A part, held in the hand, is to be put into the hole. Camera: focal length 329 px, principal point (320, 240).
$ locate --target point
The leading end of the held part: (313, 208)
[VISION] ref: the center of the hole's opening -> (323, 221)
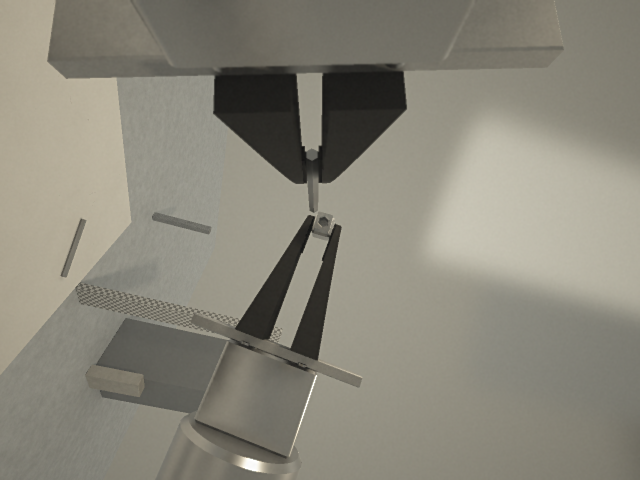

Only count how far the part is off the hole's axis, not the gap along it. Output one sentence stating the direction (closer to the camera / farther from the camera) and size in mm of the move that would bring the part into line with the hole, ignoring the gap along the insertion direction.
Move it 8.1 mm closer to the camera.
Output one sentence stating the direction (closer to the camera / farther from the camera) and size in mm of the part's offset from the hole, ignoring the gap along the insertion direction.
The part is 8.1 mm farther from the camera.
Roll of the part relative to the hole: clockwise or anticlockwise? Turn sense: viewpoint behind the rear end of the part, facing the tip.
Anticlockwise
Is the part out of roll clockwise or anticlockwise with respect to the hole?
Anticlockwise
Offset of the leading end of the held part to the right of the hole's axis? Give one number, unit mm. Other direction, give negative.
-6.2
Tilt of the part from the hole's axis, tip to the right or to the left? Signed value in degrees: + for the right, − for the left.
0
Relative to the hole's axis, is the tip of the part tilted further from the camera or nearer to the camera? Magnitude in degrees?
Nearer, 1°
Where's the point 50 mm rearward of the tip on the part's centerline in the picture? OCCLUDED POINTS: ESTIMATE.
(312, 175)
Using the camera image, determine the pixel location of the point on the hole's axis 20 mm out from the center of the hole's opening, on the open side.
(324, 212)
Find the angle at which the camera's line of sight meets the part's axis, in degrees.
18°
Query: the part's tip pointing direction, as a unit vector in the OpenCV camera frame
[-0.01, 0.22, 0.98]
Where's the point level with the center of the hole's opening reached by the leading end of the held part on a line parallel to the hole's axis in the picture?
(313, 208)
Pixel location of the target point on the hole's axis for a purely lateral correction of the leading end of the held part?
(323, 221)
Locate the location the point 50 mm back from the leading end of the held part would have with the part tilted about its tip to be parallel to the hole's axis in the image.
(312, 178)
